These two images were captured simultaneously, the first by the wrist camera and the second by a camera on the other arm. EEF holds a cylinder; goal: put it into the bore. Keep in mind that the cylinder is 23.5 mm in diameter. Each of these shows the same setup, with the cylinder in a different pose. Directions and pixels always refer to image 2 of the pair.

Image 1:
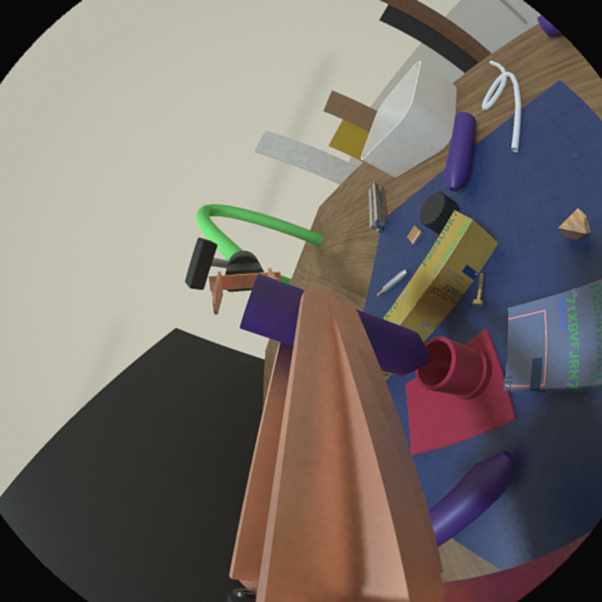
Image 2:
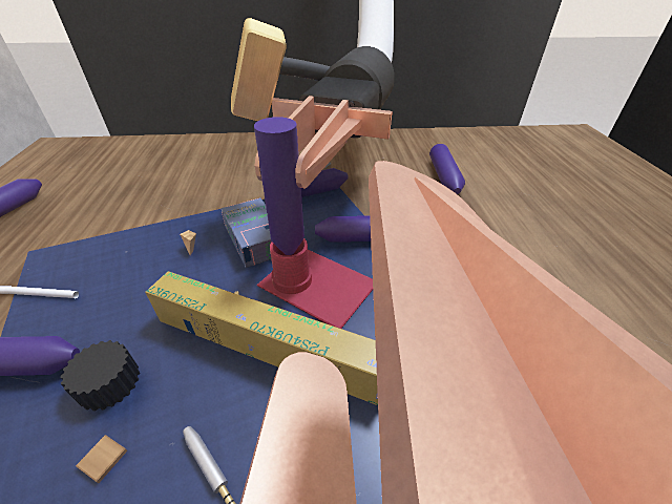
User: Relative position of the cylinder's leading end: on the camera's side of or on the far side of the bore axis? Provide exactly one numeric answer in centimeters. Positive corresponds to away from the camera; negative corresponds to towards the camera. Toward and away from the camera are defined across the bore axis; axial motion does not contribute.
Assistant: -0.77
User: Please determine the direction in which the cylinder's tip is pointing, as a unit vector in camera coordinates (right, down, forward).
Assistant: [0.00, 0.76, 0.65]

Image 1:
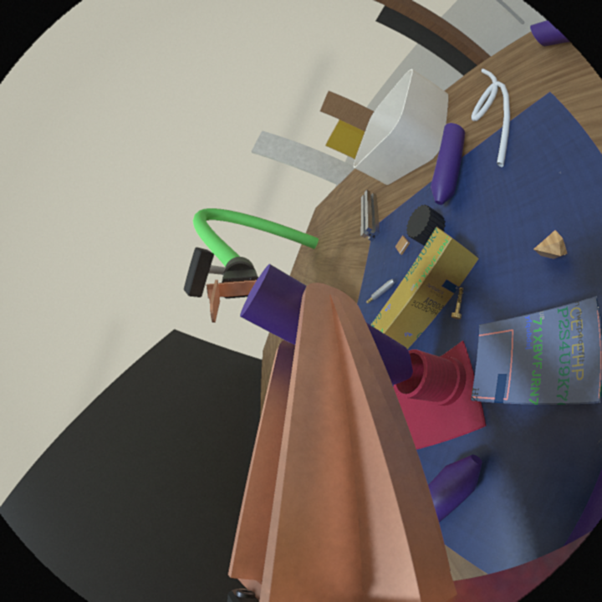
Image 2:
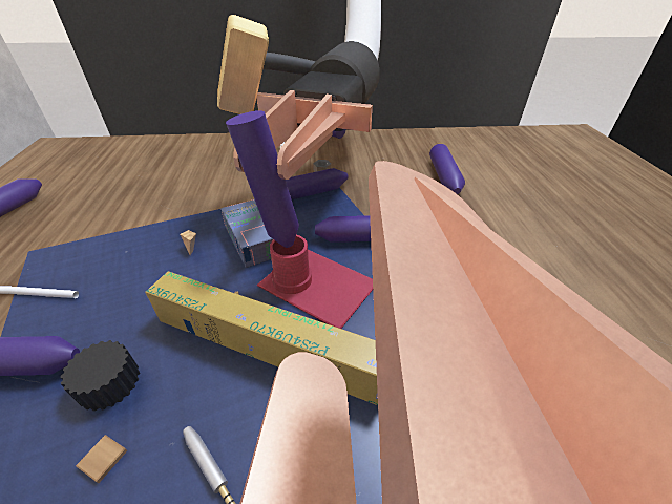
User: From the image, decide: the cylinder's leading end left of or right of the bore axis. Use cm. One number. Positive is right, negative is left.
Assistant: 0.00
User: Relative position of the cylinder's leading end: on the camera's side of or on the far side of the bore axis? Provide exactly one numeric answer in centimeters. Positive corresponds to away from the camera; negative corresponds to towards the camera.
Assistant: -0.01
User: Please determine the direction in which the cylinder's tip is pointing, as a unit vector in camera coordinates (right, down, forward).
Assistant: [0.19, 0.79, 0.59]

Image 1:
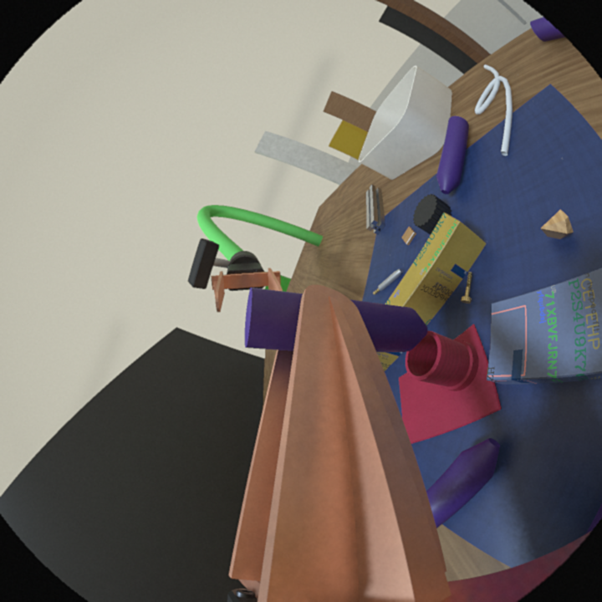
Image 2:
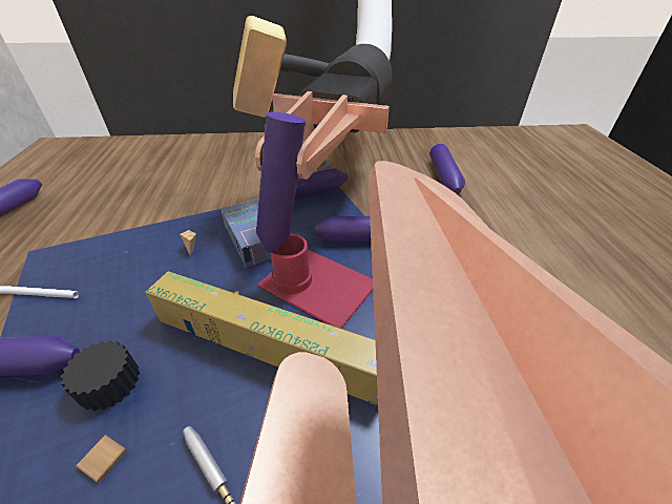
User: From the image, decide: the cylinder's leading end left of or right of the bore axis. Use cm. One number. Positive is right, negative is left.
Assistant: -1.31
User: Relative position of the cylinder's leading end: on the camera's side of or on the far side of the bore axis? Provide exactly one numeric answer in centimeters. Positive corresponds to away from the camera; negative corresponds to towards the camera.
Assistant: -0.46
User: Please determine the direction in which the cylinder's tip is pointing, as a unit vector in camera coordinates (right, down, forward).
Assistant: [-0.19, 0.84, 0.51]
